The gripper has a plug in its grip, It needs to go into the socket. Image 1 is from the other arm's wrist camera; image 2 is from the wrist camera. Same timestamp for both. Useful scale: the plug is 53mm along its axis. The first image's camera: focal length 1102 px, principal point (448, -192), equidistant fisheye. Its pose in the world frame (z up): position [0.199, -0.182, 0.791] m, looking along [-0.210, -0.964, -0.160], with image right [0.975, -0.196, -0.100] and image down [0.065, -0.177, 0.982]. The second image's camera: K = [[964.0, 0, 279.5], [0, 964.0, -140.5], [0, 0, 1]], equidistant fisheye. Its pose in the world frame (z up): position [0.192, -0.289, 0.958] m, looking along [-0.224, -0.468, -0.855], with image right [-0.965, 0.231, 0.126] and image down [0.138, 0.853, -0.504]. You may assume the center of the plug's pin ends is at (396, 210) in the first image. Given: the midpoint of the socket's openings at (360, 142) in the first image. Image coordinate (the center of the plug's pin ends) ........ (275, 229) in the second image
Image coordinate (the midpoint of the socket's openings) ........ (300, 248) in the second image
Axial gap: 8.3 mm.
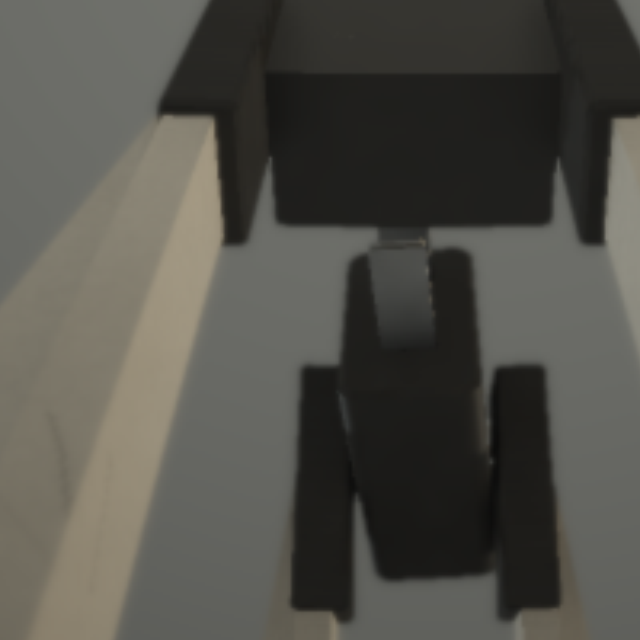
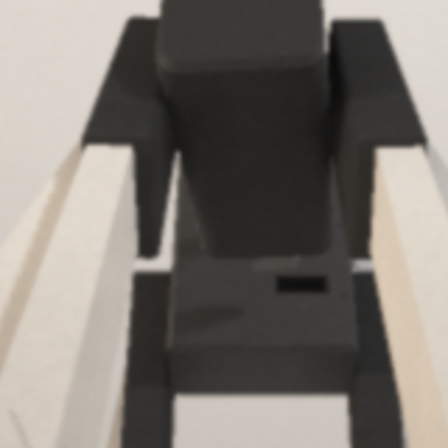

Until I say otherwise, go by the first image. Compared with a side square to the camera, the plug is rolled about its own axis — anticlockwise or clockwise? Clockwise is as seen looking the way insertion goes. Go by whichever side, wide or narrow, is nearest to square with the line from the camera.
Anticlockwise

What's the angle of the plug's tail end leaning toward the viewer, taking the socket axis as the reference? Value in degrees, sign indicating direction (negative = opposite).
1

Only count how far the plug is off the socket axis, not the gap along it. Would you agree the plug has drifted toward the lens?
Yes

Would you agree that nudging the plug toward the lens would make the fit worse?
Yes

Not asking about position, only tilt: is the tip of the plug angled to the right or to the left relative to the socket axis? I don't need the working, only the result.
Left

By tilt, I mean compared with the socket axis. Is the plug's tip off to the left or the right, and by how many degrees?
The left, 5°

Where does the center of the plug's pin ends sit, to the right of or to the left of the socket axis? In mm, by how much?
Right, 3.9 mm

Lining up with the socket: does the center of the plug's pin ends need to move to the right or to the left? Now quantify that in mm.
Left, 3.9 mm
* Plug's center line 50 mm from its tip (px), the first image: (432, 491)
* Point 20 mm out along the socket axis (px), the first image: (365, 279)
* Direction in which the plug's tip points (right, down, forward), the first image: [-0.07, -0.97, -0.24]
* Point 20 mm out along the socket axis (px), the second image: (306, 174)
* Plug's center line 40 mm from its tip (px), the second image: (251, 47)
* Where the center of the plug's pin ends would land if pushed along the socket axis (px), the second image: (274, 257)
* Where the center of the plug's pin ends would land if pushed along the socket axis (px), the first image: (396, 150)

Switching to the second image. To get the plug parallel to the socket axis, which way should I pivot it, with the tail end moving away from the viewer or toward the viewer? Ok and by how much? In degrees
Away, 1 deg

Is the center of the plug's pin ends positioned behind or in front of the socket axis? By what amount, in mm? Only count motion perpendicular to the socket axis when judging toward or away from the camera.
In front, 1.9 mm

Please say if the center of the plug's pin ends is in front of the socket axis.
Yes
